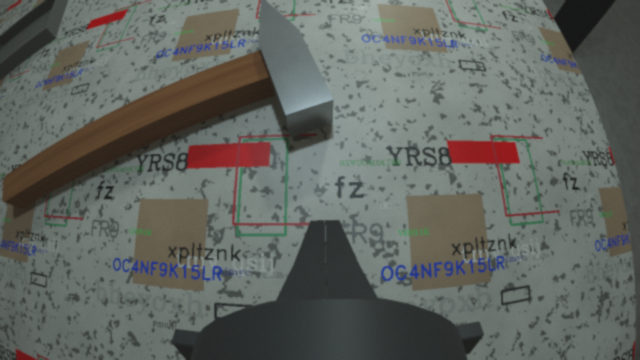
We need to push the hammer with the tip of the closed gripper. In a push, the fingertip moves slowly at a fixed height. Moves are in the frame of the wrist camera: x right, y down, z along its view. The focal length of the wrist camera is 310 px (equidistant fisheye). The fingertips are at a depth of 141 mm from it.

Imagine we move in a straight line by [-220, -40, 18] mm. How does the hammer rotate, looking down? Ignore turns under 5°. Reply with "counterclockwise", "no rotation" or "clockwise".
clockwise

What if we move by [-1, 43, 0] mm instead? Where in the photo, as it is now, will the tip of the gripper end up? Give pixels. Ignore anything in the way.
[322, 309]

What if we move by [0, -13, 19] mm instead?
[324, 192]

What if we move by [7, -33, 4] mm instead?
[338, 153]
